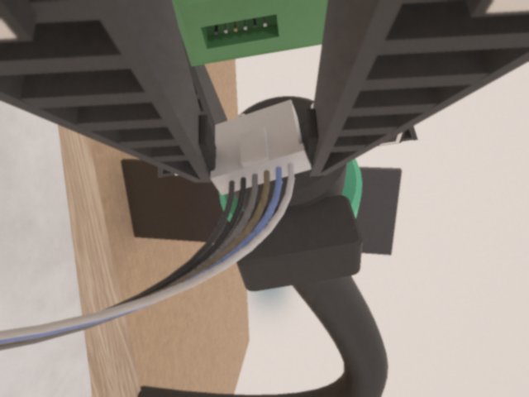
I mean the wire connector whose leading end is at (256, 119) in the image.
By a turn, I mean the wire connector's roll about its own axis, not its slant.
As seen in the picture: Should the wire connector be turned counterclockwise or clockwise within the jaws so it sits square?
Clockwise

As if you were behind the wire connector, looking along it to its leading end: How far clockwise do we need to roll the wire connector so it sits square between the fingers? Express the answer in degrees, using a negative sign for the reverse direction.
18

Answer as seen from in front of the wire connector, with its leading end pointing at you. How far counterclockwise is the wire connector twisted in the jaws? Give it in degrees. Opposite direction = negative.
-18
